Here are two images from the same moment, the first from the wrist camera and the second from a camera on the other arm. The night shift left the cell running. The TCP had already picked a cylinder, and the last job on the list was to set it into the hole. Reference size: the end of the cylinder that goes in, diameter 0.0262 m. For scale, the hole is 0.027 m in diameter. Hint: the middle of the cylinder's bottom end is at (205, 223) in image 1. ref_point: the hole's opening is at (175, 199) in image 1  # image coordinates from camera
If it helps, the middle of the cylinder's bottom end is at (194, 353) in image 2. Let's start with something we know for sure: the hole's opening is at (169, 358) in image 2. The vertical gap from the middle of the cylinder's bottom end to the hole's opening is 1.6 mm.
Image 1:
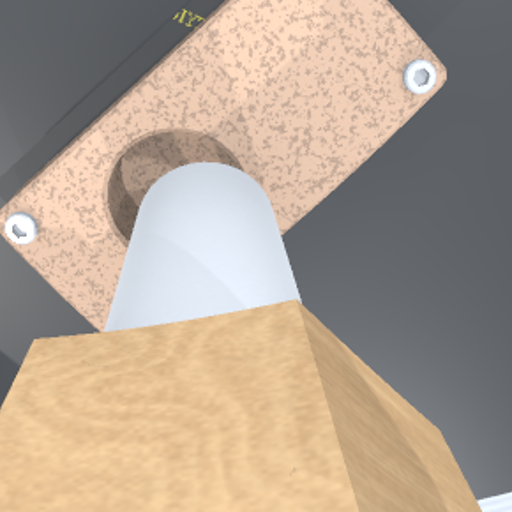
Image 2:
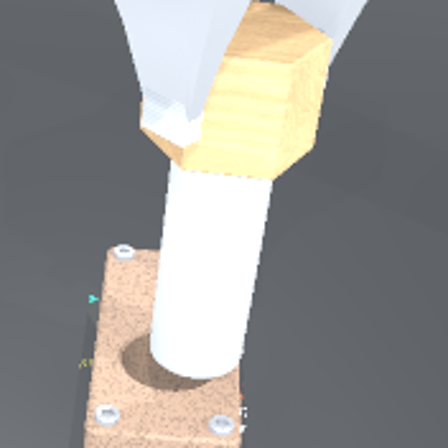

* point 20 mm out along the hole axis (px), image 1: (170, 236)
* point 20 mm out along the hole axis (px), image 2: (175, 301)
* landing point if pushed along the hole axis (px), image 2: (194, 357)
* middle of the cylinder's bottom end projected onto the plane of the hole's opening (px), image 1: (205, 220)
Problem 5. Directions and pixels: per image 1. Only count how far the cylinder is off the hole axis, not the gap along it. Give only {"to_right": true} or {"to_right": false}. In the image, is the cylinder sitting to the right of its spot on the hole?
{"to_right": true}
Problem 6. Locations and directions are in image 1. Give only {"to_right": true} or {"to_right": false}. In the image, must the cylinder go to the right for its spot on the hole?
{"to_right": false}
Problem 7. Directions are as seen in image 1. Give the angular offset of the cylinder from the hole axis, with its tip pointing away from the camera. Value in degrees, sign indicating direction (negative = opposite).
-1
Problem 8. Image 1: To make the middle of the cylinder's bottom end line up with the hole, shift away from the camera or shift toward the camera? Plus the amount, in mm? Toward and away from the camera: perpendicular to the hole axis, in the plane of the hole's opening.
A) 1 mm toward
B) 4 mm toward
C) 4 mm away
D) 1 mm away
B
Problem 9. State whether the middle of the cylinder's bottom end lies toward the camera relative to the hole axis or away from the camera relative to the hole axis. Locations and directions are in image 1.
away
